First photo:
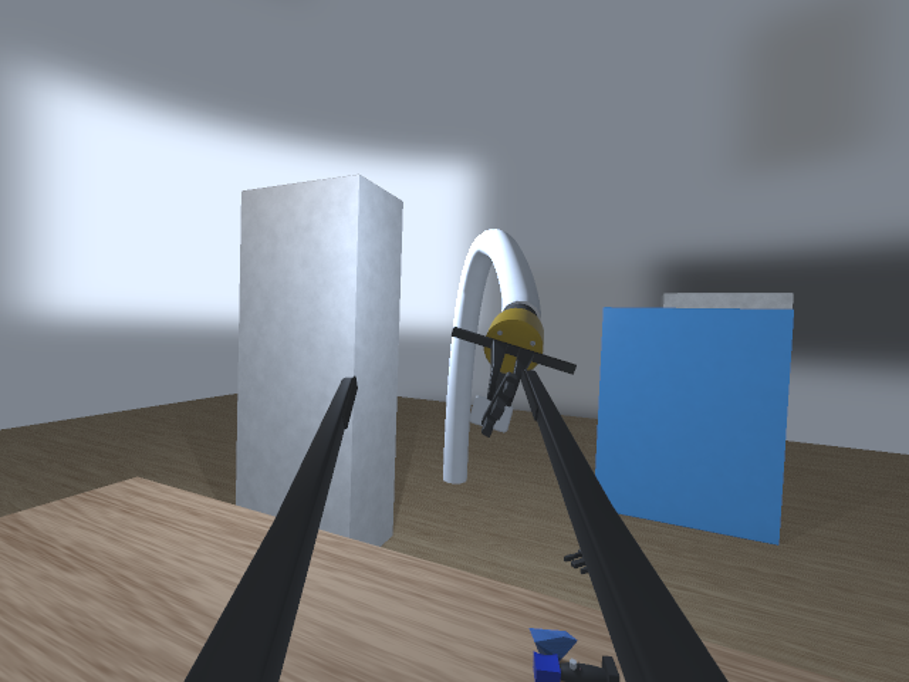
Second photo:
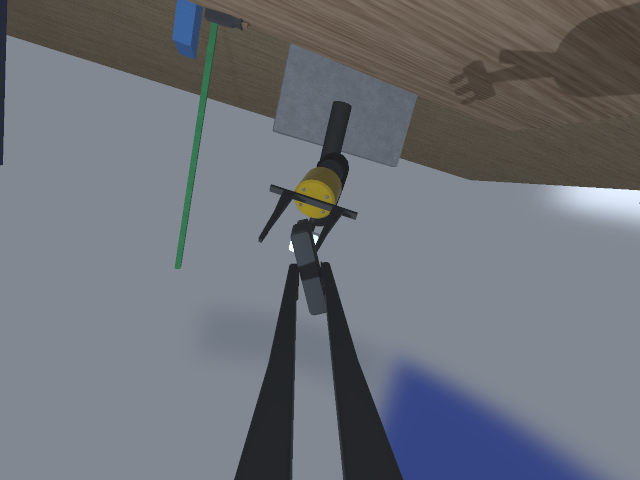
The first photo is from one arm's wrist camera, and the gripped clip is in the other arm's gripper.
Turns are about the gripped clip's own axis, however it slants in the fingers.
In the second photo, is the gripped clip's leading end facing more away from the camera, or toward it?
Away
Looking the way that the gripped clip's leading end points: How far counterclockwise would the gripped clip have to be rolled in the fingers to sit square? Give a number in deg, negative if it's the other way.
-10.8
